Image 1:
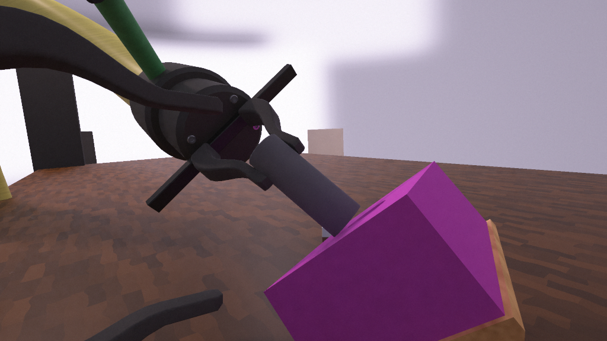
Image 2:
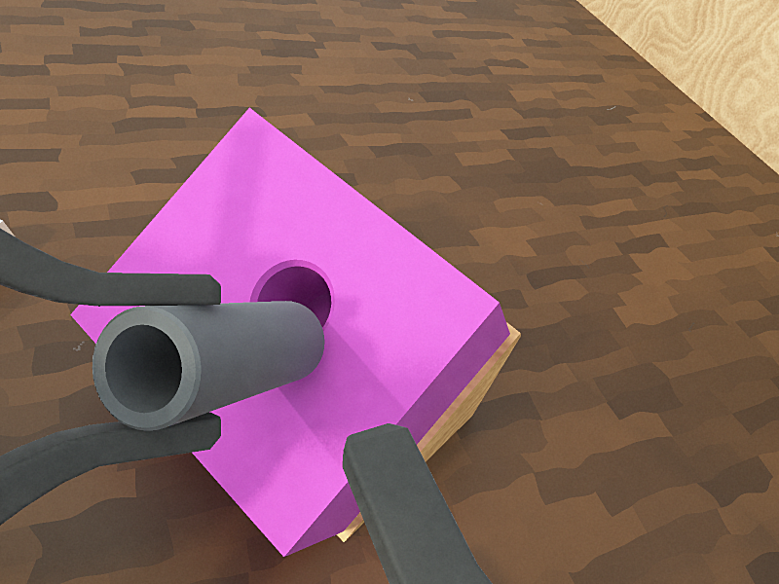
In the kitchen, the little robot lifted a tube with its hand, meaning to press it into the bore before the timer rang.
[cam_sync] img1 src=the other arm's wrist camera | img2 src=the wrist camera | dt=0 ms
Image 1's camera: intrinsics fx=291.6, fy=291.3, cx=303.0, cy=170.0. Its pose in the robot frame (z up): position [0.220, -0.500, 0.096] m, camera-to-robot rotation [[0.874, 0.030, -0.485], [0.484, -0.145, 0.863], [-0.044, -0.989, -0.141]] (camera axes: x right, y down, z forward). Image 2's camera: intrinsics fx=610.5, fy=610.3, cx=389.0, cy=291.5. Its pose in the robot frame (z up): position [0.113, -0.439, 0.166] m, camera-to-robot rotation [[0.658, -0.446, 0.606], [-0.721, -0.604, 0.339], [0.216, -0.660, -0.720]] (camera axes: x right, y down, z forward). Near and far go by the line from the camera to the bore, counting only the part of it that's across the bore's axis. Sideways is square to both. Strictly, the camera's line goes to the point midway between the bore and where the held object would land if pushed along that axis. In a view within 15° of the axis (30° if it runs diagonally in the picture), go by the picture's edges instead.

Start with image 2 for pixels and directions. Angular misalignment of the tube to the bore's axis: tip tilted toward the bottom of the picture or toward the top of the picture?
up
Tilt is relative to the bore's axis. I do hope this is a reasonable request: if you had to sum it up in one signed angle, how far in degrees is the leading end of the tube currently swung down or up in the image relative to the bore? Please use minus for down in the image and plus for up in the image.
+12°
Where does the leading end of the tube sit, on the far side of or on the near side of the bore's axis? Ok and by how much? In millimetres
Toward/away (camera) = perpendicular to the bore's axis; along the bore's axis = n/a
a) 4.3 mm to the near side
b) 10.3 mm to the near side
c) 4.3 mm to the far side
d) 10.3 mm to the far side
a
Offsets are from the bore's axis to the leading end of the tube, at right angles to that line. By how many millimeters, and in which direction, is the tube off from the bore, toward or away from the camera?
4.3 mm toward the camera
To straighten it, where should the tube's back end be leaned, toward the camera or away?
It should be leaned away from the camera.
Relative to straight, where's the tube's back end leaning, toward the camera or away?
It's leaning toward the camera.
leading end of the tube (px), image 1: (347, 221)
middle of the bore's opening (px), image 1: (366, 213)
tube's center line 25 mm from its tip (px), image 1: (304, 184)
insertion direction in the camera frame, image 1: [0.58, 0.79, -0.19]
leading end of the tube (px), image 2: (286, 341)
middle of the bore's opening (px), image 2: (291, 303)
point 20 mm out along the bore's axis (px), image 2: (251, 282)
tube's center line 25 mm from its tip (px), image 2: (231, 351)
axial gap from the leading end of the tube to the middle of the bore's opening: 2.5 mm
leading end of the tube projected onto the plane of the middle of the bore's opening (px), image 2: (291, 343)
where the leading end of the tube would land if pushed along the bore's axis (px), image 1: (350, 225)
